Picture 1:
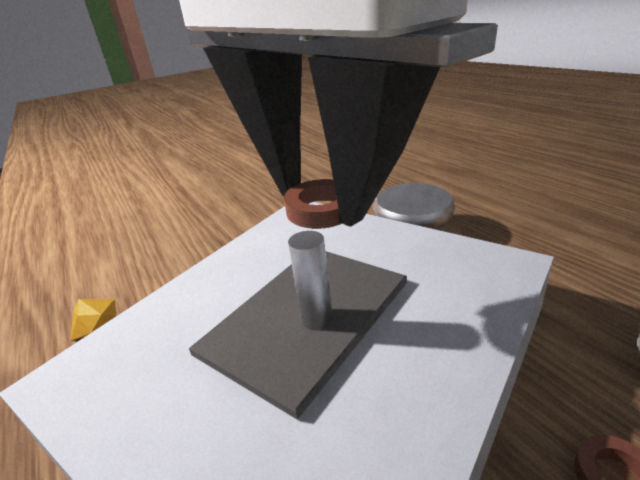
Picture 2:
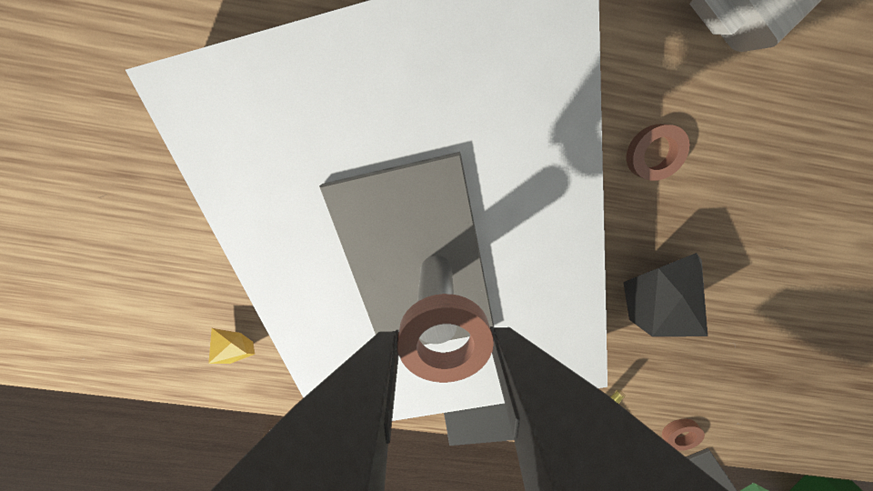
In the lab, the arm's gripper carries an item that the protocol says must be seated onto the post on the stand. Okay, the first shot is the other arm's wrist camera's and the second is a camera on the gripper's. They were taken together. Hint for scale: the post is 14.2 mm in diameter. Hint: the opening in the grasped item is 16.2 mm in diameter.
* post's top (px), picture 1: [306, 239]
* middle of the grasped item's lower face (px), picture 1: [321, 210]
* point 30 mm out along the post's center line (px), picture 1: [296, 167]
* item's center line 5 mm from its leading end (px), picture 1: [320, 199]
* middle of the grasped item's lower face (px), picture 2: [444, 331]
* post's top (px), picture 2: [435, 327]
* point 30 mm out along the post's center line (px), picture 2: [434, 402]
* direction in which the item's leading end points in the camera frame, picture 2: [-0.03, -0.41, 0.91]
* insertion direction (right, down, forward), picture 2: [0.00, -0.41, 0.91]
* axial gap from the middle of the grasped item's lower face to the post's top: 10.7 mm
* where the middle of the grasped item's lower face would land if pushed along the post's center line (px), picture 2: [443, 310]
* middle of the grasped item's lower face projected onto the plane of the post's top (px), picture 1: [323, 234]
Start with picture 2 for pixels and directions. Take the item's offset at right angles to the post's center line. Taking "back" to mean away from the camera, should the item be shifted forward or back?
back
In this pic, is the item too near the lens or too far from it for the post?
Too near
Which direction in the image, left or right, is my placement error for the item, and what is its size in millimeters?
Right, 2.8 mm
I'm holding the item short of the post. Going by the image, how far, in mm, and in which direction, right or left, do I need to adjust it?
2.8 mm, left
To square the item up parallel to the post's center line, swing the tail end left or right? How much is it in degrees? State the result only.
left, 2 deg
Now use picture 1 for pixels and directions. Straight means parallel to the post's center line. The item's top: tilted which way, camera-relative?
Toward the camera.
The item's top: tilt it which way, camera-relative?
Away from the camera.
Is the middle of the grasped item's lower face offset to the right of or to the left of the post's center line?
right
